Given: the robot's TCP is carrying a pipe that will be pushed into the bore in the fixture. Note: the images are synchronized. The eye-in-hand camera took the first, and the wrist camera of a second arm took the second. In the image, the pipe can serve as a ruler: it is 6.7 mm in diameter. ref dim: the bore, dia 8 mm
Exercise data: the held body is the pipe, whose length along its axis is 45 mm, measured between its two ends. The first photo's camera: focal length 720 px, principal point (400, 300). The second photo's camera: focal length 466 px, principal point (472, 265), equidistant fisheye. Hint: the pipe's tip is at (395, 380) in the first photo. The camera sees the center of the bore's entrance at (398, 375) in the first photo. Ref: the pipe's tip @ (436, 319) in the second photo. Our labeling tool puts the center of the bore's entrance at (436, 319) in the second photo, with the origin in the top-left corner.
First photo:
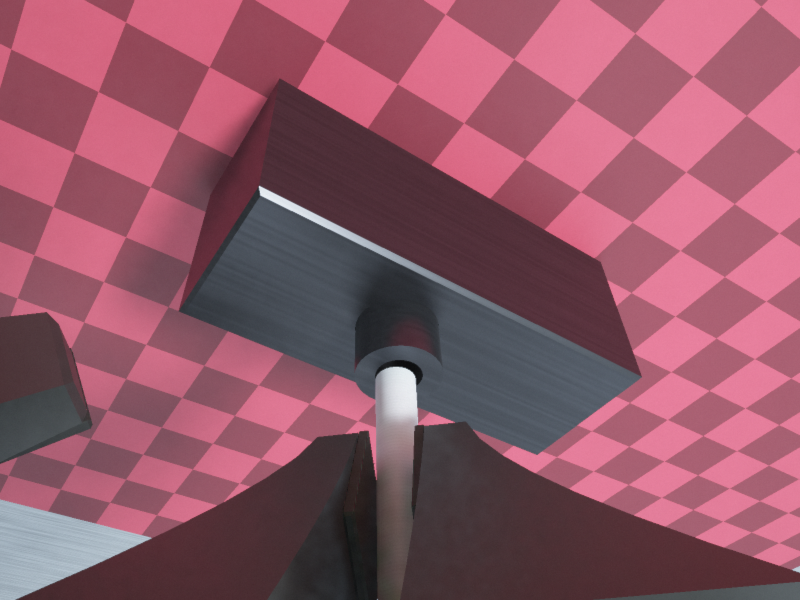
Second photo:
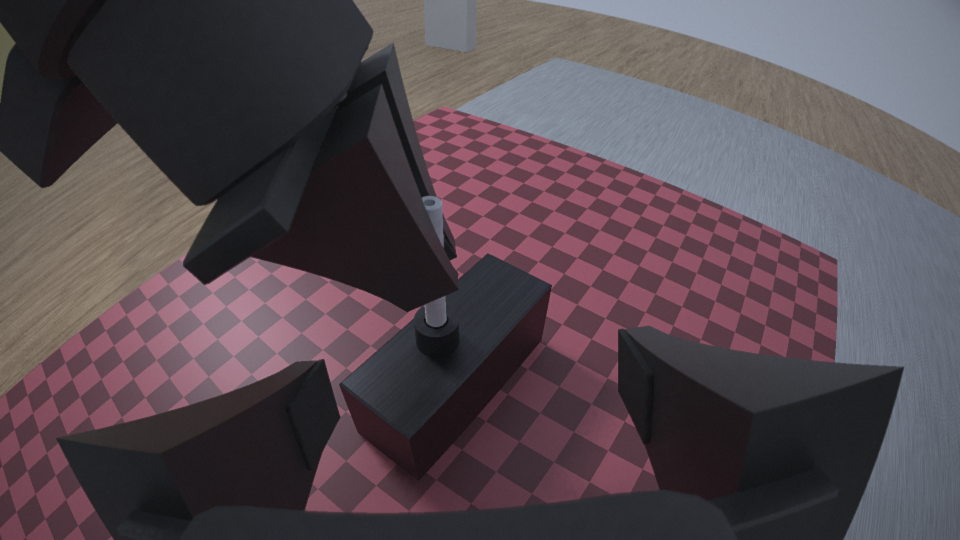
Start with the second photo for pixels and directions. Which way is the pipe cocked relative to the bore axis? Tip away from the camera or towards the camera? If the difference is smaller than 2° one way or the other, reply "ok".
ok
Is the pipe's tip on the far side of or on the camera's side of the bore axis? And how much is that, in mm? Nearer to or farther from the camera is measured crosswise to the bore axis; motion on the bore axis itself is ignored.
Camera's side, 1 mm
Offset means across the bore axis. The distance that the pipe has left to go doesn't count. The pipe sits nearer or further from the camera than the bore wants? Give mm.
Nearer, 1 mm.
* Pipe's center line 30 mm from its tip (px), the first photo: (401, 549)
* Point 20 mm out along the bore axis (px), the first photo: (403, 479)
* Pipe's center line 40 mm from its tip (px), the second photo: (430, 218)
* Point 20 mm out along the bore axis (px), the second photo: (433, 274)
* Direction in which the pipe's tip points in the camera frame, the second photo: [-0.01, 0.74, 0.67]
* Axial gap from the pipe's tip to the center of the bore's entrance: 1 mm
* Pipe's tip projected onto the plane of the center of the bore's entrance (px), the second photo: (436, 320)
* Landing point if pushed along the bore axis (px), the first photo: (395, 376)
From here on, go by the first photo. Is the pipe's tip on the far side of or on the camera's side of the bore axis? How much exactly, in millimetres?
0 mm
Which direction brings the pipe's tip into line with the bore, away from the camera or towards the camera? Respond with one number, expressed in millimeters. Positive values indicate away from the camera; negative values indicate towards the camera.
0
